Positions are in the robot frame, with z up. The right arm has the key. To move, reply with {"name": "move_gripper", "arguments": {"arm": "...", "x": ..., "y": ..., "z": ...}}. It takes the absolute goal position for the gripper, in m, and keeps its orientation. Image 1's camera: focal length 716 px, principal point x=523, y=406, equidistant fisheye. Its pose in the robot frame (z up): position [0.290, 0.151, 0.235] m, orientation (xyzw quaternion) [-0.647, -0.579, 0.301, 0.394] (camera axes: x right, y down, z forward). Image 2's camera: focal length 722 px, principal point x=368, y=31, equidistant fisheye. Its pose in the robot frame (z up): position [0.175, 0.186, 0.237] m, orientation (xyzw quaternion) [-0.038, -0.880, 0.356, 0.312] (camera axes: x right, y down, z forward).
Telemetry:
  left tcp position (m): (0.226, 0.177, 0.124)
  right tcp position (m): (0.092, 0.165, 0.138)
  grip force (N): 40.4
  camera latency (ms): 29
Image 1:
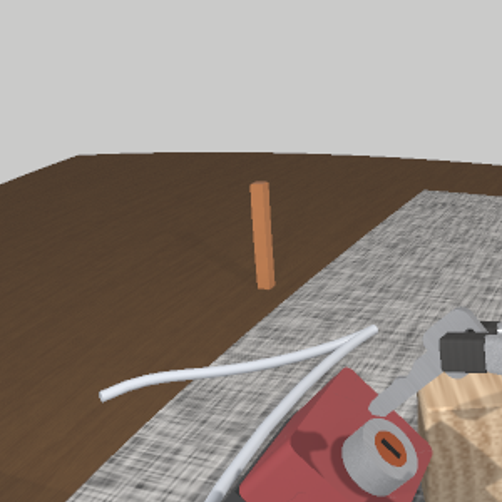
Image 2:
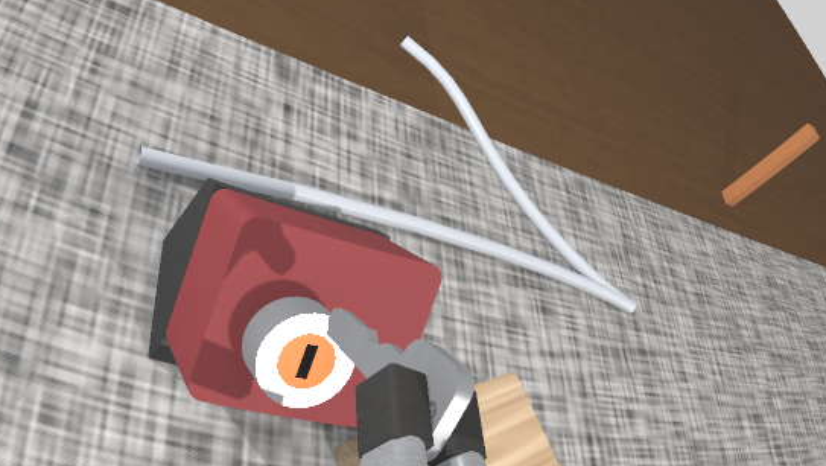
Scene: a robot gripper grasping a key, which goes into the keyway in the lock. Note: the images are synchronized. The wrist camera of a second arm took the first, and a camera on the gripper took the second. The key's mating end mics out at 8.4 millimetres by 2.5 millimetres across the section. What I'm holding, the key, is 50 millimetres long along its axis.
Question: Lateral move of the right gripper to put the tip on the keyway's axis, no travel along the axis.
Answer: {"name": "move_gripper", "arguments": {"arm": "right", "x": 0.095, "y": 0.175, "z": 0.128}}
